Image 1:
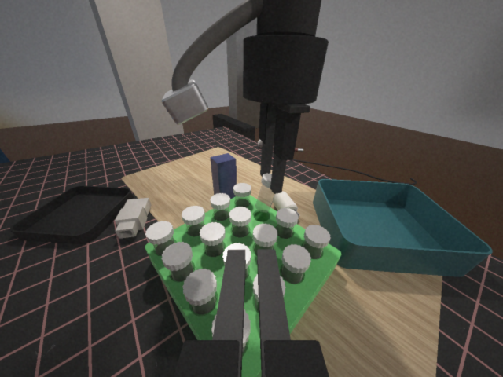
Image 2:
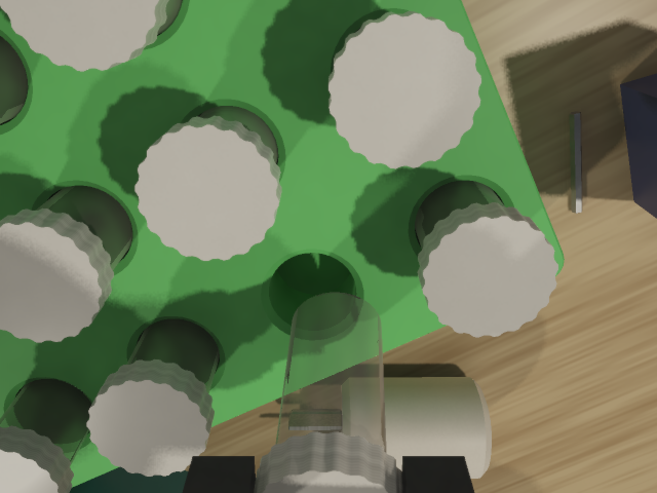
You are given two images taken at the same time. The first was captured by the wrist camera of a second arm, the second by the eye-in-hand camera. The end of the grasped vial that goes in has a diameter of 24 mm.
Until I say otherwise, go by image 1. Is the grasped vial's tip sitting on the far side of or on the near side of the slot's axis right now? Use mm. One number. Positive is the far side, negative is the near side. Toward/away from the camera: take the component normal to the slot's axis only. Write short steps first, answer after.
Image 1: leading end at [262, 207], slot at [261, 215]
Image 2: leading end at [336, 324], slot at [312, 296]
Let g be the gap along the axis, d the offset away from image 1's camera, and s the offset to the right in image 1
s ≈ 0.5 mm
In image 1 it looks 12.3 mm out along the axis: 0.74 g + 0.67 d = 12.3
In image 2 it looks 6.8 mm across the axis (right is positive): 0.94 d - 0.34 s = 6.8
Solving: g = 9.9 mm, d = 7.4 mm
Final answer: 7.4
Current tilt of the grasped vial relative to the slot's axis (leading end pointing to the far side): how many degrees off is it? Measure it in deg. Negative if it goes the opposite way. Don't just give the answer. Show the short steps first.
If it were straight, the grasped vial would be seen about 50° from end-on
It's seen about 53° from end-on
Its back end leans 53 - 50 = 3° to the far side, so its leading end points to the near side
Final answer: -3
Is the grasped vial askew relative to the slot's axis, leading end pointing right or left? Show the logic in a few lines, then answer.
Leading end at [262, 207]
30 mm back along its center line: [267, 192]
If it were straight, that would be at [263, 192]
The difference has a component of 3.9 px right
At about 0.66 px/mm, that's 3.9 / 0.66 = 5.9 mm
Its back end leans asin(5.9 / 30) = 11° that way, so its leading end points left
Final answer: left
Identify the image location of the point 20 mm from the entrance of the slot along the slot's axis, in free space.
[262, 205]
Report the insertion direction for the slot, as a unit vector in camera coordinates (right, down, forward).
[-0.03, 0.83, 0.56]
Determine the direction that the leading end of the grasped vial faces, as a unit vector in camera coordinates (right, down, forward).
[-0.23, 0.82, 0.53]
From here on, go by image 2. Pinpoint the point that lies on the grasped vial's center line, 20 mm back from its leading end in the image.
[334, 380]
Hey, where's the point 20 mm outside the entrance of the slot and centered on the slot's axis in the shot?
[310, 333]
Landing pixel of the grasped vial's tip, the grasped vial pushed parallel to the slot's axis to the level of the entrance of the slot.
[336, 306]
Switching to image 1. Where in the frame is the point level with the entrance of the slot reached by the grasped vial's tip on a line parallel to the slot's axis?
[262, 212]
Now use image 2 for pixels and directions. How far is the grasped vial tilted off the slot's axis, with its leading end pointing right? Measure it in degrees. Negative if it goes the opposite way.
2
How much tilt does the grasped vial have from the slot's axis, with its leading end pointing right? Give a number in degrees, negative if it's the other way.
2
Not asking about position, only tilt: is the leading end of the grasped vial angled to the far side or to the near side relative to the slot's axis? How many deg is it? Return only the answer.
11° to the near side
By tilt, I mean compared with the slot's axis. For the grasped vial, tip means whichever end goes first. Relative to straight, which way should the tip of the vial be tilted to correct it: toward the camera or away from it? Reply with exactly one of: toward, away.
away
